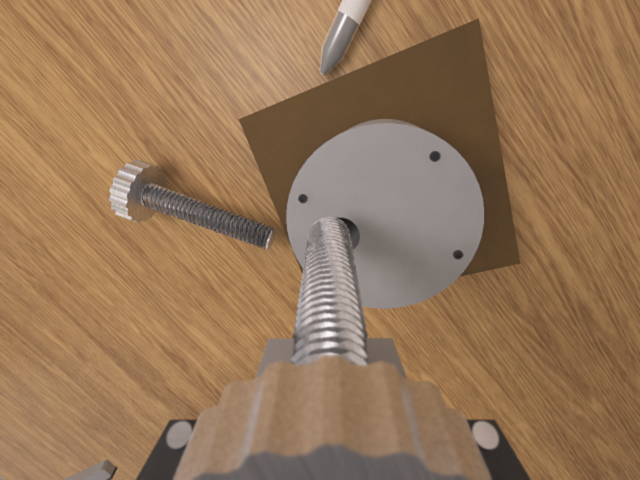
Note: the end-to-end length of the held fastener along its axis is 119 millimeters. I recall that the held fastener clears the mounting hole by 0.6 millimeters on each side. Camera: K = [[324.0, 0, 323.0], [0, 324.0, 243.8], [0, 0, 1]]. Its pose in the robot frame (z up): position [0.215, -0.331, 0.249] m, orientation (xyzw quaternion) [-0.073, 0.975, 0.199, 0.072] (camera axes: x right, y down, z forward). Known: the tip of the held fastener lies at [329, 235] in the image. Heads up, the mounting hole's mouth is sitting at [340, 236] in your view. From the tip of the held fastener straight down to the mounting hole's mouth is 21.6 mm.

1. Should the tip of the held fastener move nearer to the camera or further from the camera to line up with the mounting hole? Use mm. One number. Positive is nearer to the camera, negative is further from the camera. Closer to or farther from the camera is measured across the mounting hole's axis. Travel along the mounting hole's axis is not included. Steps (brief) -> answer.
Leading end at [329, 235], mounting hole at [340, 236]
Gap along the axis ≈ 21.6 mm
Pushed straight in, it lands at [335, 221]
Its miss has a component of 11.9 px nearer to the camera
Scale that way ≈ 1.75 px/mm
Offset = 11.9 / 1.75 = 6.8 mm
=> -6.8

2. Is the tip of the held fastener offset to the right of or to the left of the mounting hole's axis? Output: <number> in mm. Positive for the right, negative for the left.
-5.3

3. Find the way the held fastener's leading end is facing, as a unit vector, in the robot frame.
[0.16, 0.00, -0.99]

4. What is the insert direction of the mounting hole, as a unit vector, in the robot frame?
[0.00, 0.00, -1.00]

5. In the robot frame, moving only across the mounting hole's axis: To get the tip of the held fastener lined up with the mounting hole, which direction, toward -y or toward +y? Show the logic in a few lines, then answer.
Move to the right ≈ 5.3 mm, along [-0.98, 0.21, 0.00]
Move further from the camera ≈ 6.8 mm, along [0.21, 0.98, 0.00]
y: 5.3 × 0.21 + 6.8 × 0.98 = 7.8 mm
=> +y

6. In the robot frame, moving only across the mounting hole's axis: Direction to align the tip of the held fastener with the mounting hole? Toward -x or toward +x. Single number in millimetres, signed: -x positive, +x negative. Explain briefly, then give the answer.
Move to the right ≈ 5.3 mm, along [-0.98, 0.21, 0.00]
Move further from the camera ≈ 6.8 mm, along [0.21, 0.98, 0.00]
x: 5.3 × -0.98 + 6.8 × 0.21 = -3.8 mm
=> 3.8

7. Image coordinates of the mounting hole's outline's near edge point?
[347, 218]

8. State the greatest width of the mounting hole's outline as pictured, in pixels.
39 px

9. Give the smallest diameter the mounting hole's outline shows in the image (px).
36 px

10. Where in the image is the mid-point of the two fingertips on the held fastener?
[330, 348]

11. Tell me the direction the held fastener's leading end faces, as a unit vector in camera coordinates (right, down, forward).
[0.01, -0.40, 0.92]

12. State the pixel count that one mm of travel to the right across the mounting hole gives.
1.9

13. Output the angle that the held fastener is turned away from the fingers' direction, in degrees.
23 degrees
